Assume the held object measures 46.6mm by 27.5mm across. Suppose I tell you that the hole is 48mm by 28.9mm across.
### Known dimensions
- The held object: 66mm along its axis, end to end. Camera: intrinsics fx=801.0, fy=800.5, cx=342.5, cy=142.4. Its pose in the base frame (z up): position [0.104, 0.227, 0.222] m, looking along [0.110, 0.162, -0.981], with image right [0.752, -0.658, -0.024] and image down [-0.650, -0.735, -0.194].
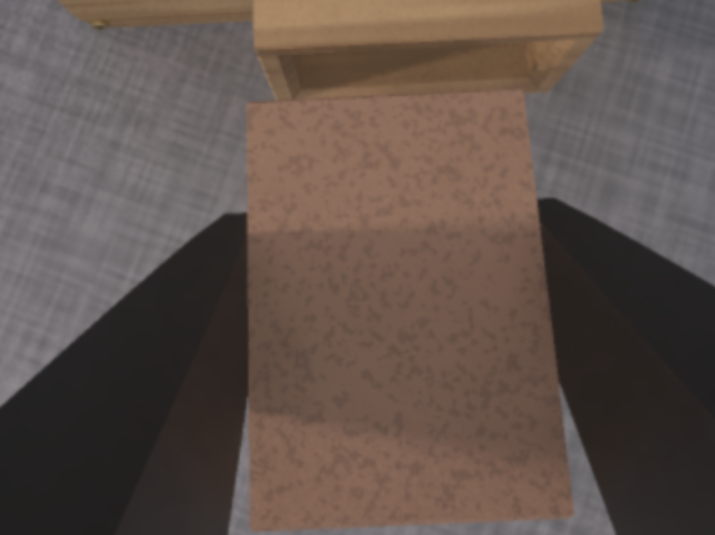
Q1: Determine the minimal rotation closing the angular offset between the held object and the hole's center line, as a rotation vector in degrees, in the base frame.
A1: [5, -4, 0]
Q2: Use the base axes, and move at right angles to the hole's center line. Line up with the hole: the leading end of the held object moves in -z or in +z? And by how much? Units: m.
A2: -z, 0.0048 m
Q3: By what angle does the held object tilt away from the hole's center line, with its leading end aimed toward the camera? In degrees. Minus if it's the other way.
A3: -6
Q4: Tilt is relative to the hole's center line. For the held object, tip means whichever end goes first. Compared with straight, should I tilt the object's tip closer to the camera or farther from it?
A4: Closer to the camera.
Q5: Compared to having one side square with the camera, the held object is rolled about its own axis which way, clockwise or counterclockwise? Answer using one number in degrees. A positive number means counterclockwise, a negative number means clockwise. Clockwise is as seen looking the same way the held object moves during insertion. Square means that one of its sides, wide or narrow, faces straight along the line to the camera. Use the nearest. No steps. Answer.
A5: -2
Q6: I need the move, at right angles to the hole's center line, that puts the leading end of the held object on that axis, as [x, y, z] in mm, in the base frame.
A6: [6.1, -4.9, -4.8]
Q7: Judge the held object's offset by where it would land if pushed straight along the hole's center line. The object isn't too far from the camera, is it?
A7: No, it isn't.
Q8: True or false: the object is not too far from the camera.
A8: True
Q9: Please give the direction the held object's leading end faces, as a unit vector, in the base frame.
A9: [0.62, 0.78, -0.11]
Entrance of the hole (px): (420, 73)
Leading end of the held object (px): (383, 120)
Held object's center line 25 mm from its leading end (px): (391, 254)
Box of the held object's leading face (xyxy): [250, 88, 518, 147]
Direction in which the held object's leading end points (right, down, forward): [-0.04, -0.95, 0.31]
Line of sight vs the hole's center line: 74°
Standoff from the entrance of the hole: 0.0100 m
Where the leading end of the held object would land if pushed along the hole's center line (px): (380, 68)
